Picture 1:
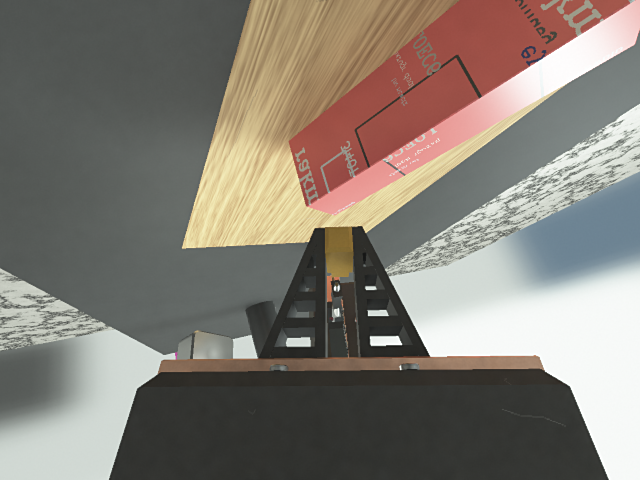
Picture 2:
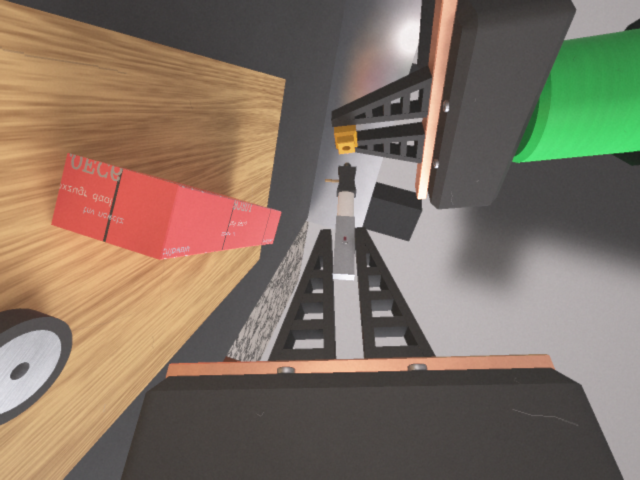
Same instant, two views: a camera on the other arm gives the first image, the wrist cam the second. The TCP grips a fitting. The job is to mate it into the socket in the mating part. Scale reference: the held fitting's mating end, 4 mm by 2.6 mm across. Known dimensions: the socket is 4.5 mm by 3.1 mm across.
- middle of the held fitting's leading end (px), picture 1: (336, 284)
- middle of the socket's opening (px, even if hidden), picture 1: (339, 268)
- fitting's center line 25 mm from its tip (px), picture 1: (336, 303)
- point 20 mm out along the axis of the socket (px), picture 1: (340, 288)
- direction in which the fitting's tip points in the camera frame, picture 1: [-0.04, -0.54, -0.84]
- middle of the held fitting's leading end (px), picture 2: (347, 163)
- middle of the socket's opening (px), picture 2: (346, 148)
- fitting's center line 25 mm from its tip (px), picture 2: (346, 199)
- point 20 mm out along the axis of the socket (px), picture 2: (347, 173)
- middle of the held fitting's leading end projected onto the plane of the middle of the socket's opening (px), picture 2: (346, 145)
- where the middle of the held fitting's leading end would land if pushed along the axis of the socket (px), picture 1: (335, 269)
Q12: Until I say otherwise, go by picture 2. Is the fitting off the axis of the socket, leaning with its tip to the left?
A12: no
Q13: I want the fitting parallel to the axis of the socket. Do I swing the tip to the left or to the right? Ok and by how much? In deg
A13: 2.7° left
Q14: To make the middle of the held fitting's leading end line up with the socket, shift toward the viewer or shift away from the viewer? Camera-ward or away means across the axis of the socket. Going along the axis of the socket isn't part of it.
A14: away
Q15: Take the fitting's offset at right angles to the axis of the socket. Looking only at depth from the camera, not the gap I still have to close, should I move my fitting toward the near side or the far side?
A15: Toward the far side.
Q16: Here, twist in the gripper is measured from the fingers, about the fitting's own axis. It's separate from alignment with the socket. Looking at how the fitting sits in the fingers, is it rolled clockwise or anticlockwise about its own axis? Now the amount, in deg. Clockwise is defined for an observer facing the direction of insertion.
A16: Can't tell exactly from this view: probably between 22.0° clockwise and 8.0° anticlockwise. I'd look again from closer, or from another side.
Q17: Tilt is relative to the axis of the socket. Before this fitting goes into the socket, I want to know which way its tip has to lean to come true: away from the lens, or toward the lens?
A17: Toward the lens
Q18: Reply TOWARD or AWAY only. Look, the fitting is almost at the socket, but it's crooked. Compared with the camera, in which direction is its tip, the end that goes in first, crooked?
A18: AWAY
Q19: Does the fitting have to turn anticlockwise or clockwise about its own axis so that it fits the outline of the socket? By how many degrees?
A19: Unclear from this view: probably between 8.0° clockwise and 22.0° anticlockwise. I'd look again from closer, or from another side.
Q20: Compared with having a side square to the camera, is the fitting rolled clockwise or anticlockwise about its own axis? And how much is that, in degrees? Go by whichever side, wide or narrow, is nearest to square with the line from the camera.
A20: Can't tell exactly from this view: probably between 36.0° clockwise and 2.0° anticlockwise. I'd look again from closer, or from another side.
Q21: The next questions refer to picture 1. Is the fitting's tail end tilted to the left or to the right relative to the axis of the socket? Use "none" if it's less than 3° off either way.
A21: none
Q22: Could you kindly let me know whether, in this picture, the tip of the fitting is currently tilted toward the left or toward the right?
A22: The tip is tilted toward the right.
